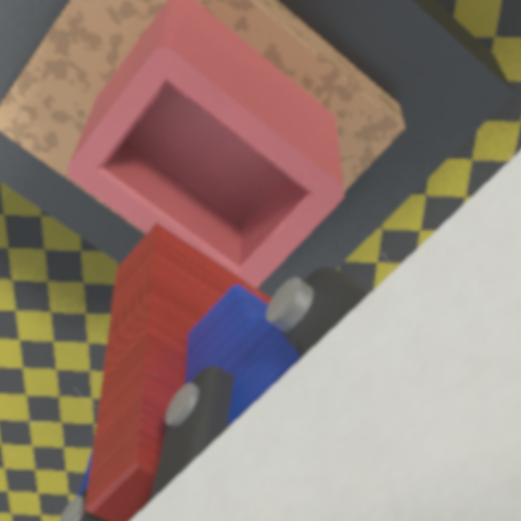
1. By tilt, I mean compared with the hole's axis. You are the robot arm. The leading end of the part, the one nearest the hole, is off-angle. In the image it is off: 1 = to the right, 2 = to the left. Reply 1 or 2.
2
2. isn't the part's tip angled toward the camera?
yes
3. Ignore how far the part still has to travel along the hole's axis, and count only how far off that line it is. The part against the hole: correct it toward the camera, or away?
toward the camera
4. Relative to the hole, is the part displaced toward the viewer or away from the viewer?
Away from the viewer
